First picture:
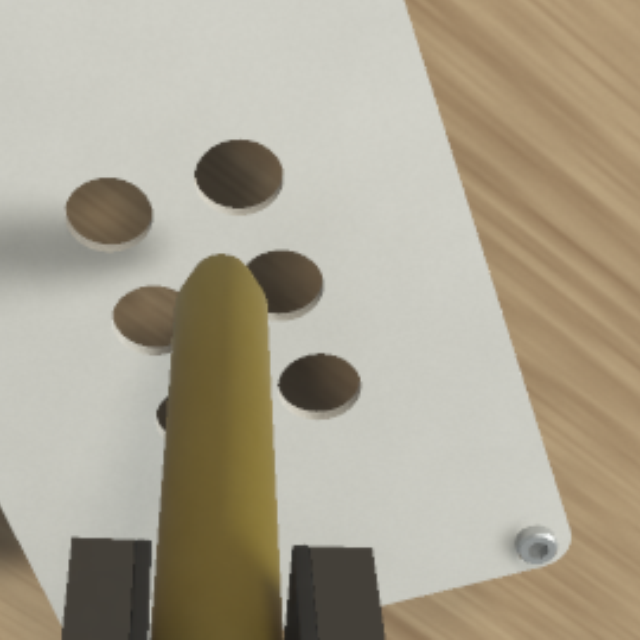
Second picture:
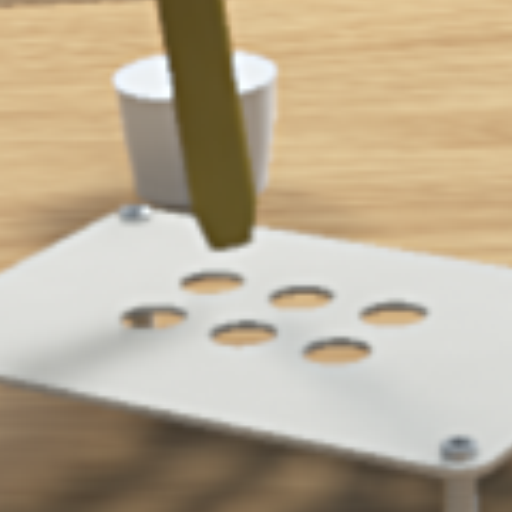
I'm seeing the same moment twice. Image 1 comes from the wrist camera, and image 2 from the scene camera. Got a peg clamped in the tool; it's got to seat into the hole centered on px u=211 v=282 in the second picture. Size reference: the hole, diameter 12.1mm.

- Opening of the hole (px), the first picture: (239, 177)
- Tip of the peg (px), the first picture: (221, 281)
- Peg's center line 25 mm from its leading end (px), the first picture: (220, 388)
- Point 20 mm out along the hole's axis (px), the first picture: (243, 267)
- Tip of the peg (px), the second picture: (230, 244)
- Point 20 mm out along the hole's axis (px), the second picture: (205, 175)
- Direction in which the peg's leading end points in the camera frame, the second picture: [0.17, 0.93, 0.31]
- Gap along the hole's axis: 10.1 mm
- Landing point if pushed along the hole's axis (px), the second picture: (233, 298)
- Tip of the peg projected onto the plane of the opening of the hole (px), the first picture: (220, 236)
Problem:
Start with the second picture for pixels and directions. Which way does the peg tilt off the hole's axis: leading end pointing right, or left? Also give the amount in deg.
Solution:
Right, 6°
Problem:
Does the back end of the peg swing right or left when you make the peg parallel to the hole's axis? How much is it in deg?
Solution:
Right, 6°
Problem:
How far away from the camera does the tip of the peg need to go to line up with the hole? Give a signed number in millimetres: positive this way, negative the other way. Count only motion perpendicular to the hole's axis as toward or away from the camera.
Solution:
9.1
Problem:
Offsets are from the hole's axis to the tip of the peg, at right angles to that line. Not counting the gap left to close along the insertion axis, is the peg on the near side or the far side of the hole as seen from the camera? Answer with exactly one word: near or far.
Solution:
near
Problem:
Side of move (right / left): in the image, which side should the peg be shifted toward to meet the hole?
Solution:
Left
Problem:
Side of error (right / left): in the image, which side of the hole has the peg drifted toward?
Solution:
Right
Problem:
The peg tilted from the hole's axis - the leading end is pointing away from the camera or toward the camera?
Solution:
Toward
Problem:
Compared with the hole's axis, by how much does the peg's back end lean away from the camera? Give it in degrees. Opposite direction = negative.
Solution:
6
